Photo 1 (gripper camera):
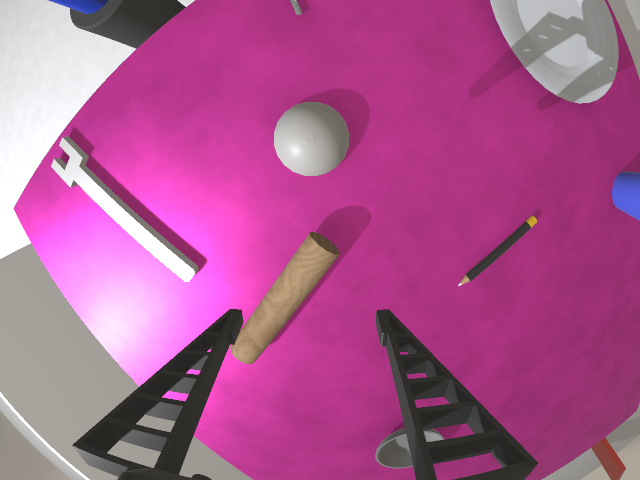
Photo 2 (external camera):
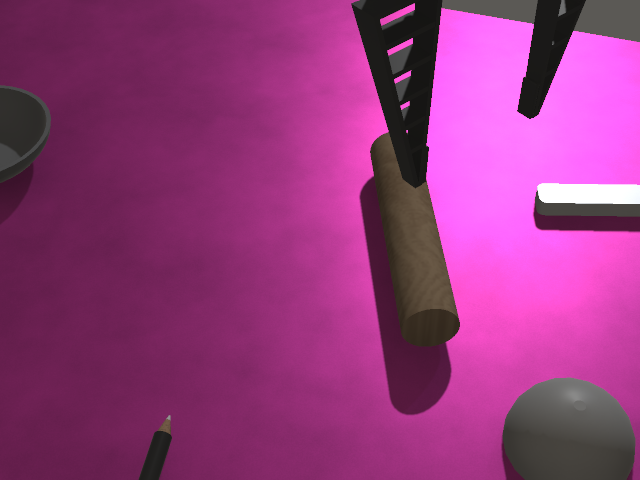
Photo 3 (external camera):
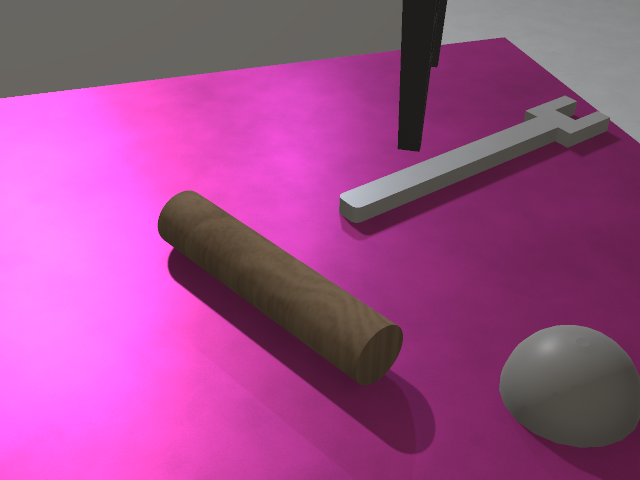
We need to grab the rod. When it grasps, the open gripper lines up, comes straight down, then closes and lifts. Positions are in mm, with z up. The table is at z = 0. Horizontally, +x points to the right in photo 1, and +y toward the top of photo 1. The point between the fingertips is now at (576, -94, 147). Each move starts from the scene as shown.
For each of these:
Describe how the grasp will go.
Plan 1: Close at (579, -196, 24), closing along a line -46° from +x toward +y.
A finger hits the rod on the way in.
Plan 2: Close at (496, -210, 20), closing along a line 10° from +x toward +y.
A finger hits the rod on the way in.
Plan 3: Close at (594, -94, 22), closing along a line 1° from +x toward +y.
A finger catches its edge, and pushes it aside.
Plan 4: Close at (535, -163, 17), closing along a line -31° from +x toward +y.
It's held firmly, and lifts cleanly.
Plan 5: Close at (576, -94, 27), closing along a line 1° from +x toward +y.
It slips out as the fingers close.
